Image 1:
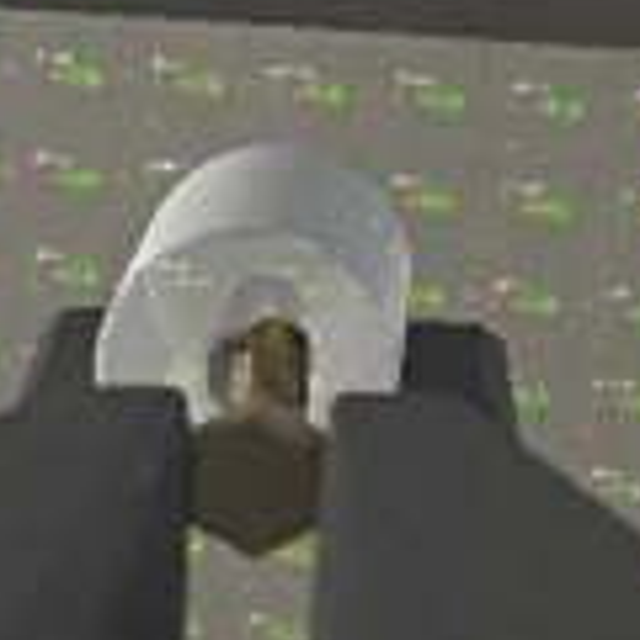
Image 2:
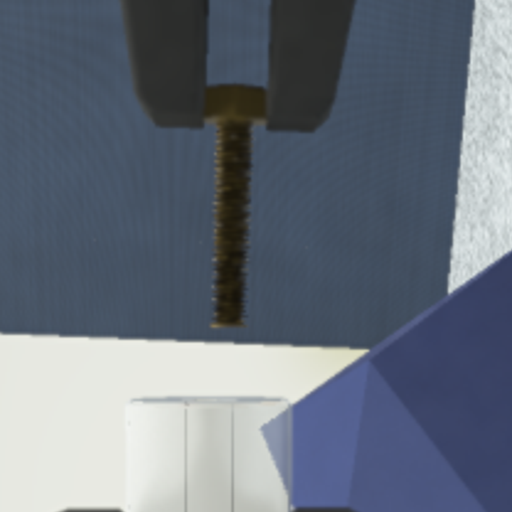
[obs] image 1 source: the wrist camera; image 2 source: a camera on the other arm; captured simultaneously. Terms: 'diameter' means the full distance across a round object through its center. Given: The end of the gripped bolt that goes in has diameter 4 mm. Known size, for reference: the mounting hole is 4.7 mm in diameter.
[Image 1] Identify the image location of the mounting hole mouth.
(245, 376)

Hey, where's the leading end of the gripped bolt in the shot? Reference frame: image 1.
(274, 351)

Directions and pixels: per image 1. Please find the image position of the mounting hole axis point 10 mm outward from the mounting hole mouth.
(230, 428)

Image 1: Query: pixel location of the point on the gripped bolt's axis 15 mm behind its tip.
(263, 433)

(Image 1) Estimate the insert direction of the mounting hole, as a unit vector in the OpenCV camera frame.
[0.04, -0.28, 0.96]

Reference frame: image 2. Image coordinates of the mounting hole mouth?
(208, 399)

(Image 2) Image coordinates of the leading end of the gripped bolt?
(229, 327)

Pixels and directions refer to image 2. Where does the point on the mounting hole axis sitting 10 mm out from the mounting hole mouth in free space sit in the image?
(208, 298)

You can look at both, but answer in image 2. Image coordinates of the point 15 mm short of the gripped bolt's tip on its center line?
(233, 176)

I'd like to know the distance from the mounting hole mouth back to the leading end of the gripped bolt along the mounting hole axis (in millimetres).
7.2

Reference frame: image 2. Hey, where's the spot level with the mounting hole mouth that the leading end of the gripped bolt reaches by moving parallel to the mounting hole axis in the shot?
(229, 397)

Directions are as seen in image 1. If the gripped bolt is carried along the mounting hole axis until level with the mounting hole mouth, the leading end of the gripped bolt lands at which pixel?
(284, 317)

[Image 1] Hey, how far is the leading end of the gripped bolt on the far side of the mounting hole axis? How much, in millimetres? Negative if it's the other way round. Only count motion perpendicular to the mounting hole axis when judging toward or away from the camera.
-3.8

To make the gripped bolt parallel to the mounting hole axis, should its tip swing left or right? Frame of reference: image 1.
Right

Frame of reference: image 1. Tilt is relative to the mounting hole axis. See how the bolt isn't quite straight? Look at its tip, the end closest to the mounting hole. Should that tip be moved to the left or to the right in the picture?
Right
